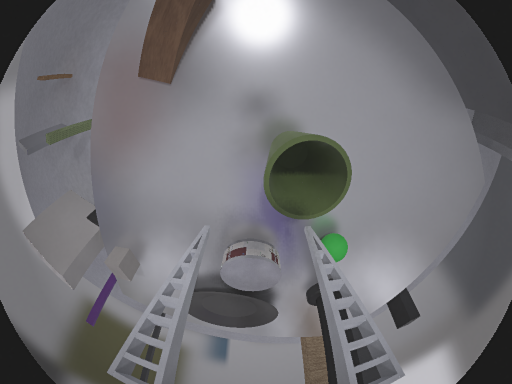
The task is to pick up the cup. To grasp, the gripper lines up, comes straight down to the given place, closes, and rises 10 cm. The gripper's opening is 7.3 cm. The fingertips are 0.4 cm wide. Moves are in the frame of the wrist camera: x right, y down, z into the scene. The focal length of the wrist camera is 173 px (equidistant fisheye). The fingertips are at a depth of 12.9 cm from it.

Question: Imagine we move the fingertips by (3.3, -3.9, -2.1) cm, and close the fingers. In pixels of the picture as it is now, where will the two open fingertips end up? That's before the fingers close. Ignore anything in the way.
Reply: (252, 173) and (356, 176)

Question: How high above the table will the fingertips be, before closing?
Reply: 7.2 cm

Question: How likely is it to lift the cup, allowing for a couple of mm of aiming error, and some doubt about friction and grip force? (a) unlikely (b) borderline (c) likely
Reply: c
